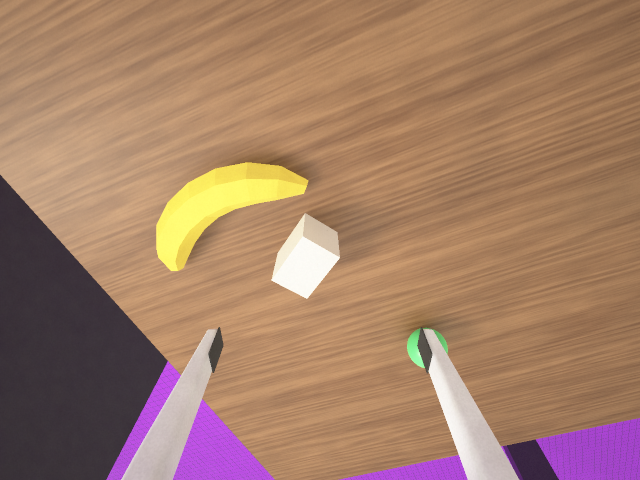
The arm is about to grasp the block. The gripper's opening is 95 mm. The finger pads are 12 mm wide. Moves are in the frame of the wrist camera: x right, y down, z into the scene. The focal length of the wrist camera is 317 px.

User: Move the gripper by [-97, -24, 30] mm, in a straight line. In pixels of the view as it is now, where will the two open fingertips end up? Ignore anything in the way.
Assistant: [69, 279] and [234, 279]

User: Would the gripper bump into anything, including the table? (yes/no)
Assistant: no

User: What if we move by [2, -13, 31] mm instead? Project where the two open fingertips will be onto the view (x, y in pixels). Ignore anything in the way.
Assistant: [241, 298] and [405, 298]

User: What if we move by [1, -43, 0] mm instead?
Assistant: [223, 247] and [420, 247]

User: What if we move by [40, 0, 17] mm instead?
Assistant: [306, 326] and [483, 326]

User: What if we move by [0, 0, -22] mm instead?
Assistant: [205, 352] and [435, 352]

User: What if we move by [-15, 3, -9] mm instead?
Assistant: [183, 348] and [392, 348]

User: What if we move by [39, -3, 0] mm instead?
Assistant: [301, 329] and [498, 329]

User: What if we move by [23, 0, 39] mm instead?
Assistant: [279, 316] and [435, 316]
